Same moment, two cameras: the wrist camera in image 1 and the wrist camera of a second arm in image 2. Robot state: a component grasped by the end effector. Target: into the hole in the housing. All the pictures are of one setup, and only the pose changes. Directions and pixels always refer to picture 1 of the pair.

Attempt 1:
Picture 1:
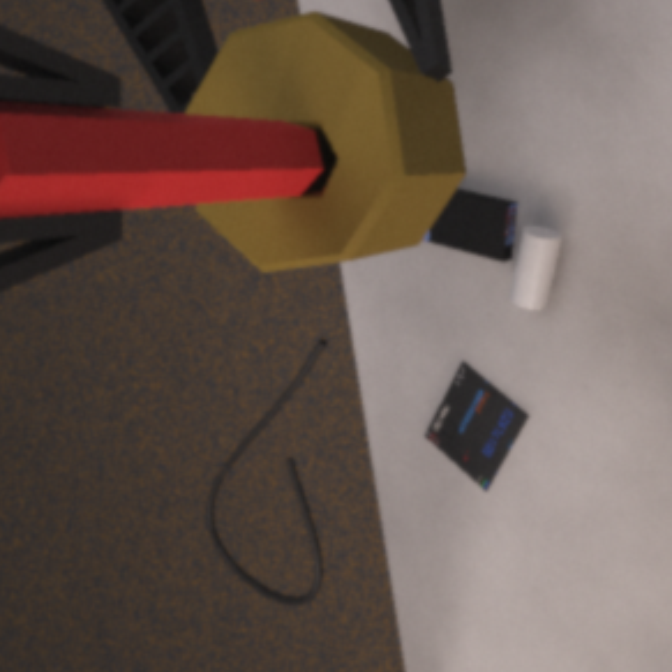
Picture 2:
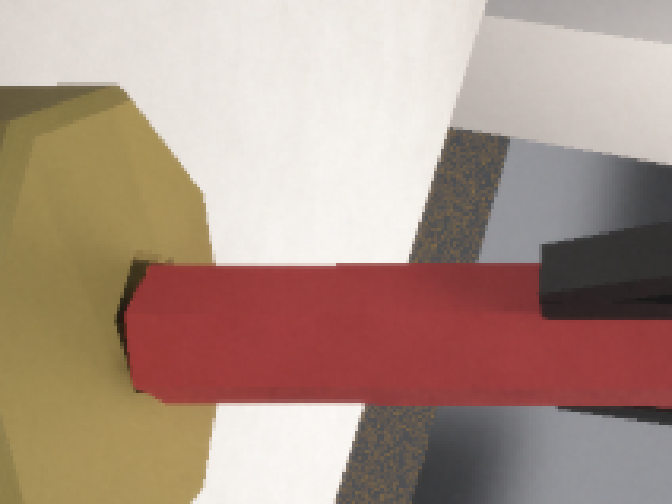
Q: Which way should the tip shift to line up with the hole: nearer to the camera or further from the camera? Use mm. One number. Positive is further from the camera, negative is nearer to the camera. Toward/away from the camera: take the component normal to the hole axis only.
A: -2
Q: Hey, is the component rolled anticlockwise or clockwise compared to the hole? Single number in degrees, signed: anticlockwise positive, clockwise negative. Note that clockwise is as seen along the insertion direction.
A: -17
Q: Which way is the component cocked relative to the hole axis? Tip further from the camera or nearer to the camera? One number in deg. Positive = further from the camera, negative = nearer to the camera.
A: 0
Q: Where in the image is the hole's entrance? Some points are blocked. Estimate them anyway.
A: (301, 159)
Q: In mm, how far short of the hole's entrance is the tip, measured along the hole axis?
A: 1 mm

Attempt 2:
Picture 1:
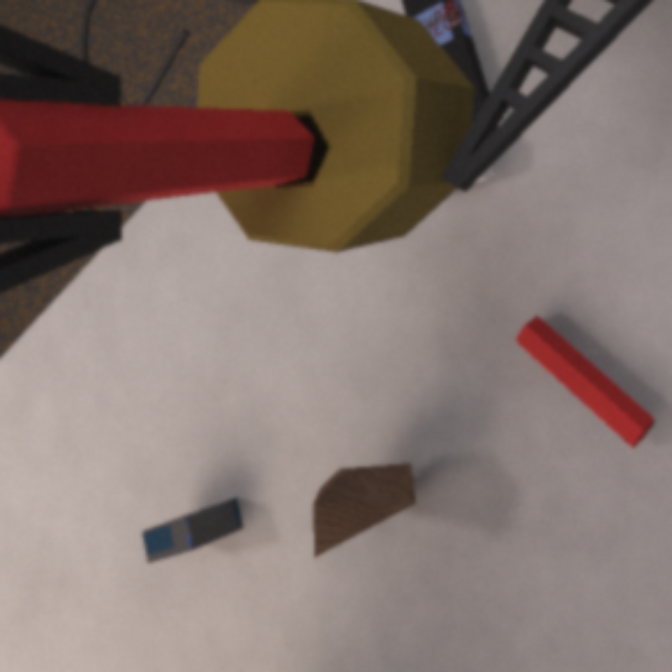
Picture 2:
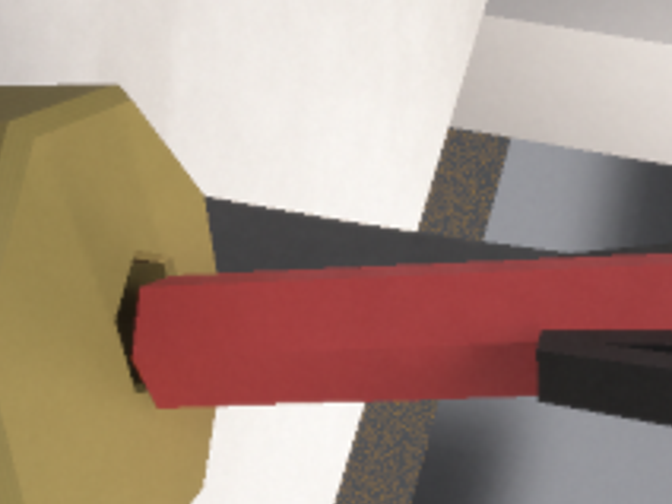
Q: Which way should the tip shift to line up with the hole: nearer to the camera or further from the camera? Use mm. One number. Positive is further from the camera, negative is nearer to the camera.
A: -3
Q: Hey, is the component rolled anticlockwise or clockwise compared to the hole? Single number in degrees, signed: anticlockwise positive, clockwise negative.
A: +13
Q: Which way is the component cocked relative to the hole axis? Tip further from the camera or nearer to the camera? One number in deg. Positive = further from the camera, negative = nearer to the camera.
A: +2
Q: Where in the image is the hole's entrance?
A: (293, 149)
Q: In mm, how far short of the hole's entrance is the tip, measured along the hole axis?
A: 0 mm

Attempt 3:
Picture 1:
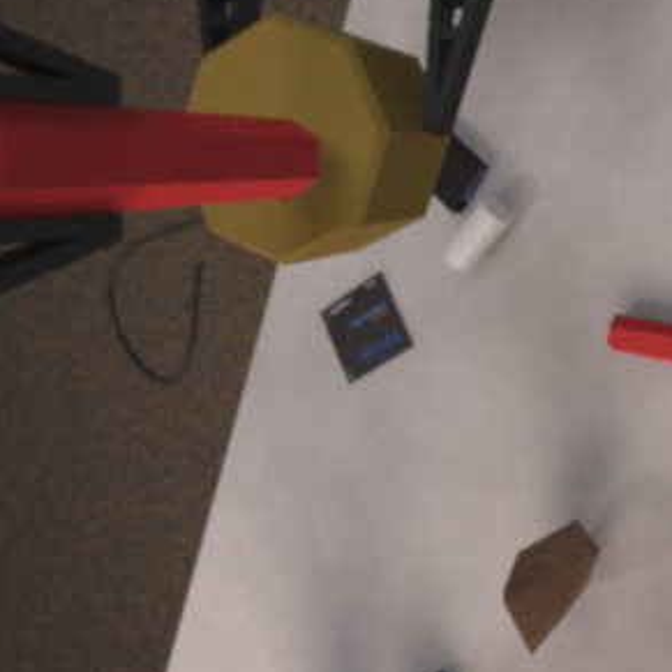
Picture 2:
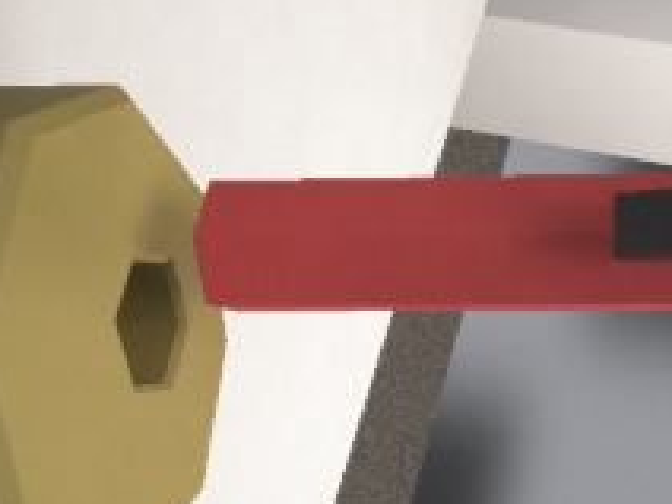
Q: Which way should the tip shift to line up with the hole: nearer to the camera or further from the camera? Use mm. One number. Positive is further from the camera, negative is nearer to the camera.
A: +9
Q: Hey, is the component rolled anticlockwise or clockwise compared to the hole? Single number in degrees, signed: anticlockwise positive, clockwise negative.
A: -3
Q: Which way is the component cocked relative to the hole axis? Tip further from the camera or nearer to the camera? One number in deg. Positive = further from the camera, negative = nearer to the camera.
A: 0
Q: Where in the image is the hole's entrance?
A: (282, 161)
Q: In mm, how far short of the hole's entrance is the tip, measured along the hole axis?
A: 9 mm

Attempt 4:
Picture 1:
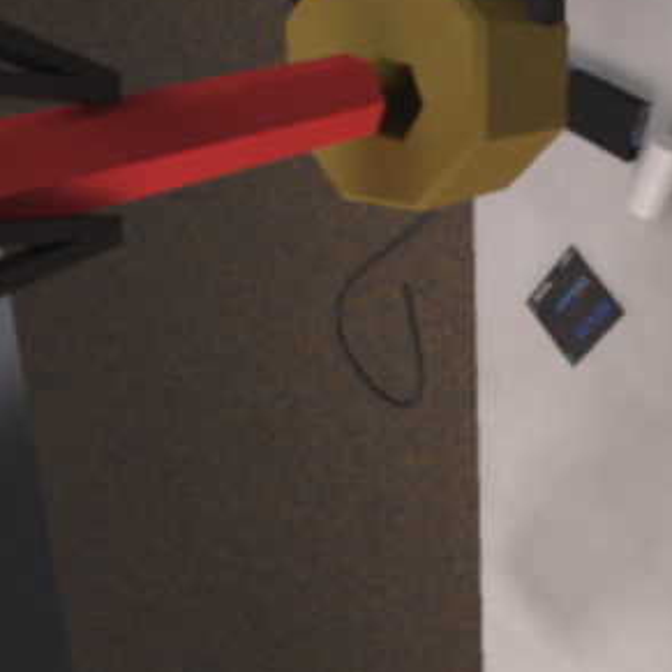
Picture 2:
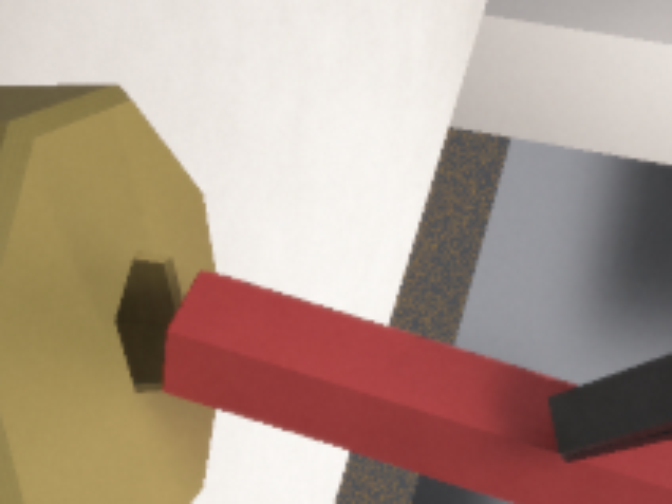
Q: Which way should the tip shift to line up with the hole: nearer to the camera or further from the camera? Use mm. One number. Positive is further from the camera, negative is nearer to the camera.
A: -2
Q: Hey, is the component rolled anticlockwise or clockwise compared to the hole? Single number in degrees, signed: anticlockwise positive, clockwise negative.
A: -1
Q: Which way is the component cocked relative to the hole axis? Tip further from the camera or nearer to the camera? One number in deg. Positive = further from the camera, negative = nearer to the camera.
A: -16
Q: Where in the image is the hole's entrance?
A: (388, 97)
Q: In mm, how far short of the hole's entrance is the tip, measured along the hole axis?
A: 6 mm

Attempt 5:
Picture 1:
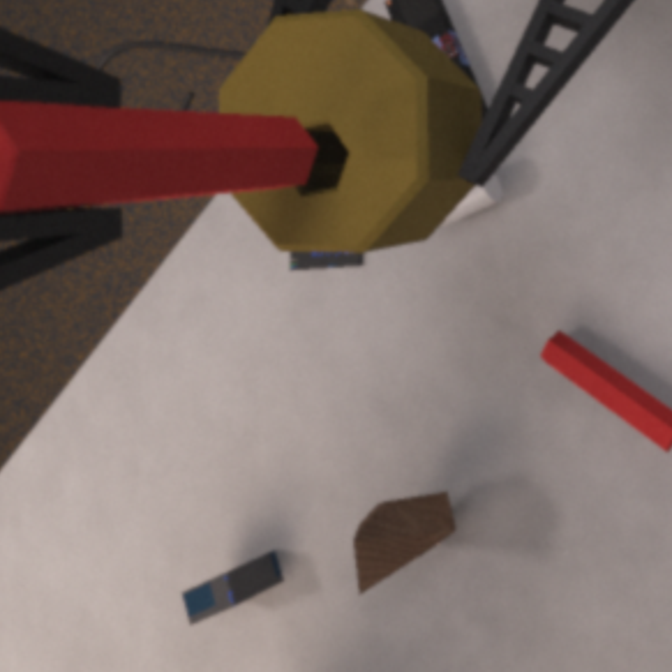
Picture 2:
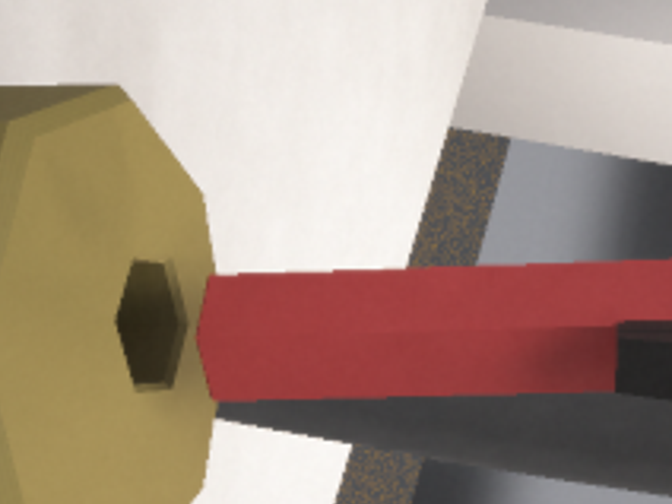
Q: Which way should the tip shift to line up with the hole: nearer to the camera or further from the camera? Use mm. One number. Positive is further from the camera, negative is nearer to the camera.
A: -2
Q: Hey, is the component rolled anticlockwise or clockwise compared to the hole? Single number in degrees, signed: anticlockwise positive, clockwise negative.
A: 0
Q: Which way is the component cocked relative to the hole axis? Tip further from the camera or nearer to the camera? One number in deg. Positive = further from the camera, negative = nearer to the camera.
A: +1
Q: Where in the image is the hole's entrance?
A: (314, 157)
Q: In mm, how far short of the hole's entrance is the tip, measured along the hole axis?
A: 9 mm

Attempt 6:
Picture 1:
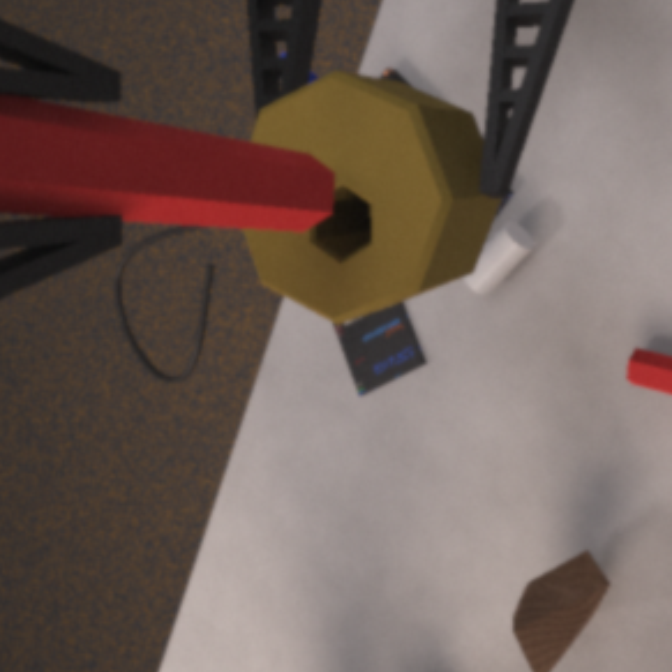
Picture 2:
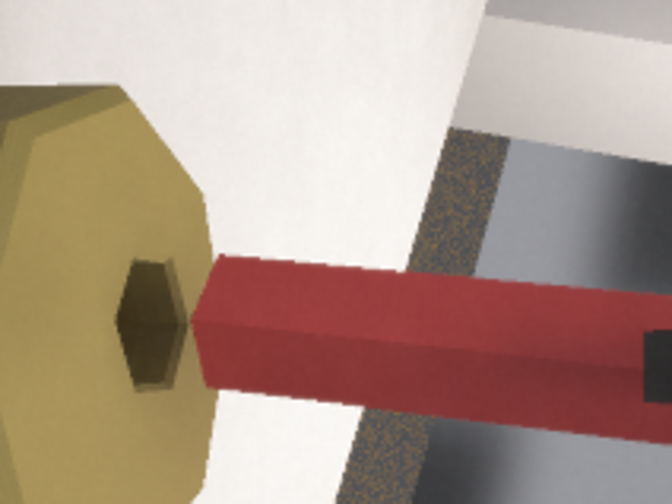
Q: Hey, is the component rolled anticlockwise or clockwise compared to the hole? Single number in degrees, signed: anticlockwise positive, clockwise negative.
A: 0
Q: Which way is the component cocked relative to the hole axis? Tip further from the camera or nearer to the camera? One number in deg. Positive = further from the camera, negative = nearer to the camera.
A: -5
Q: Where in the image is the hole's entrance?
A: (340, 222)
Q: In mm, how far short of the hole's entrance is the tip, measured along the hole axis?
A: 13 mm
